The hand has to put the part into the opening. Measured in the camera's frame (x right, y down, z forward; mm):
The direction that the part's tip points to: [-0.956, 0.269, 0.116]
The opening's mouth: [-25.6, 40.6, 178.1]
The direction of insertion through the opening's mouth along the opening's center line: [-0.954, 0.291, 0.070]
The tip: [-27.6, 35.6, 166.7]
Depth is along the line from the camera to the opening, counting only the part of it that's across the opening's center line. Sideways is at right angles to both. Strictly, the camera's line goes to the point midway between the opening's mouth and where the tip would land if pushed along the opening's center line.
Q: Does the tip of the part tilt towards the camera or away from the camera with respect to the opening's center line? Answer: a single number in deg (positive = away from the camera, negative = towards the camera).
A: +2
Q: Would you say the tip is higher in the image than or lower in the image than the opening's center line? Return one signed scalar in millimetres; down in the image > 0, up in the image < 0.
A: -3.4
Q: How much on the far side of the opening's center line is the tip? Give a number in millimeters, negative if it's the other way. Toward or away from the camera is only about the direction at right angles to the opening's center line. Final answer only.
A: -12.1
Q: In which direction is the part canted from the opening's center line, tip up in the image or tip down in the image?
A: Up
